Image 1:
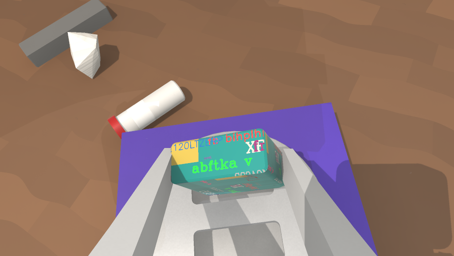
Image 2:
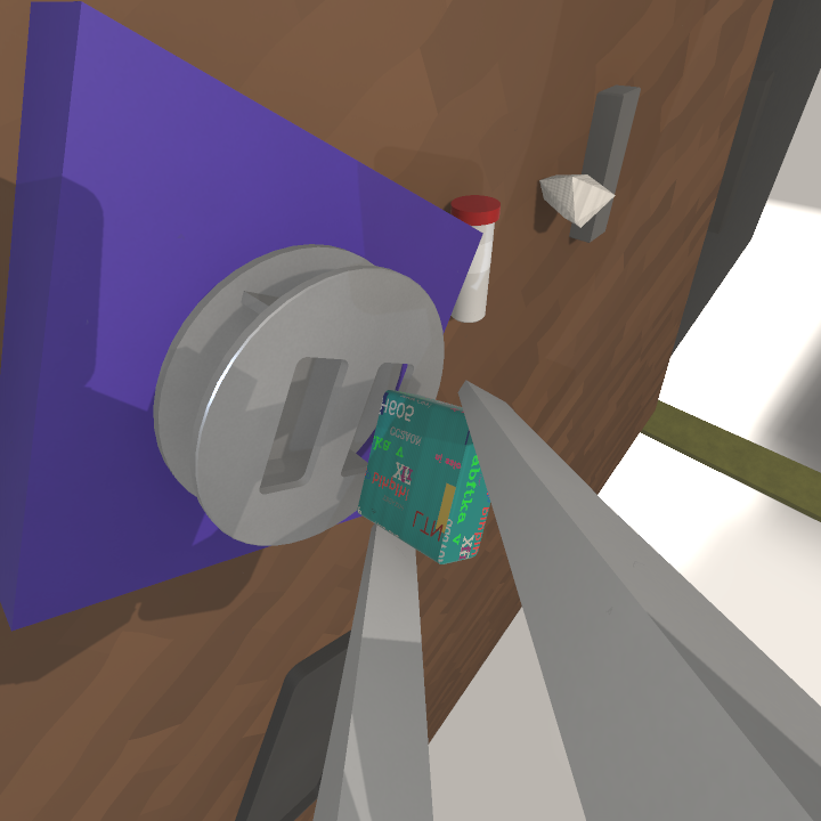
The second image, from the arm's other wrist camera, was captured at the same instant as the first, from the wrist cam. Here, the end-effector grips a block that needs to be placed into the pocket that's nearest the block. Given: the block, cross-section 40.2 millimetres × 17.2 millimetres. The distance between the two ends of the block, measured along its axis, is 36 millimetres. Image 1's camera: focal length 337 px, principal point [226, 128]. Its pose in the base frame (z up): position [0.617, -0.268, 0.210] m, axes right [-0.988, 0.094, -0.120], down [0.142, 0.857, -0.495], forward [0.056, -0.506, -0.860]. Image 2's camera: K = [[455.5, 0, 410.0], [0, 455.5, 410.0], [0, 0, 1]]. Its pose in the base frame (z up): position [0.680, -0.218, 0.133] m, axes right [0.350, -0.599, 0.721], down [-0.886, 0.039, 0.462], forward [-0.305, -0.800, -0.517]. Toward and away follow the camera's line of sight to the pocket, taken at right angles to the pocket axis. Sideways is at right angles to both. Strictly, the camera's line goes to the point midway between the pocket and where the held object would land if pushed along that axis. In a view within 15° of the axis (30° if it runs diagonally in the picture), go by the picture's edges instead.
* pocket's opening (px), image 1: [231, 182]
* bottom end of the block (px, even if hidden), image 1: [243, 174]
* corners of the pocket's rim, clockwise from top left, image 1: [190, 171], [268, 160], [274, 194], [192, 205]
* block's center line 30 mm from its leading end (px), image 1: [221, 159]
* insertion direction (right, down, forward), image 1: [0.12, 0.50, 0.86]
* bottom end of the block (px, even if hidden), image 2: [388, 452]
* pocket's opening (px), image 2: [377, 421]
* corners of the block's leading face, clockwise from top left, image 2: [384, 391], [418, 397], [392, 508], [357, 511]
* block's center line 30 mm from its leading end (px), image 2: [460, 484]
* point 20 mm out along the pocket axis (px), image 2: [422, 452]
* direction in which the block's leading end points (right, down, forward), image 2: [-0.69, -0.22, 0.69]
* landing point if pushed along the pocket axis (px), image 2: [371, 439]
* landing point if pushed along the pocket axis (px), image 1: [245, 180]

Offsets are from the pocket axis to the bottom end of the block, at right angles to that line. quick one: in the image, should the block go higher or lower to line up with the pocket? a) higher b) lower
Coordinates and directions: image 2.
a

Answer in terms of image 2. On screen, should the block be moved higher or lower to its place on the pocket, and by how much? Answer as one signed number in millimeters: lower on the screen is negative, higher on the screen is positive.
+6 mm

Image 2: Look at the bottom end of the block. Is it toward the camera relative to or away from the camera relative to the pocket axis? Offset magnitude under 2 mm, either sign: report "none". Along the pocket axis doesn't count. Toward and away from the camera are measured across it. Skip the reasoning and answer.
away

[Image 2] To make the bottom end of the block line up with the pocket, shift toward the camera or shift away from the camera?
toward

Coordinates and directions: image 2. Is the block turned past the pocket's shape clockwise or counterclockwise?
clockwise

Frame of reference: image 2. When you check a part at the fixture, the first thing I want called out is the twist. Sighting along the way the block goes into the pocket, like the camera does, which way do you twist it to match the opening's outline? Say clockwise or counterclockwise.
counterclockwise

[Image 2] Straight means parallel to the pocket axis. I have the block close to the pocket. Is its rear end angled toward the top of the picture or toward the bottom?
Top

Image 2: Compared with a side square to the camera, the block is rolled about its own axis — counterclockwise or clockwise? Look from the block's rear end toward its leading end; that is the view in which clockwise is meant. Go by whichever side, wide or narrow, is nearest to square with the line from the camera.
counterclockwise

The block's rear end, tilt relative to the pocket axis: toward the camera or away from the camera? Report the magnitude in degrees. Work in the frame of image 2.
toward, 14°

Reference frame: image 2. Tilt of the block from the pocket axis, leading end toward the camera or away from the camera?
away

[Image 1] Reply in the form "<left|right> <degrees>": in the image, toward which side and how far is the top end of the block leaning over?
left 16

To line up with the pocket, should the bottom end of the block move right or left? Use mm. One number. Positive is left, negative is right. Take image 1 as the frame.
7

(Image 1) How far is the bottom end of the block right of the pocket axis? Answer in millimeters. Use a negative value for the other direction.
7
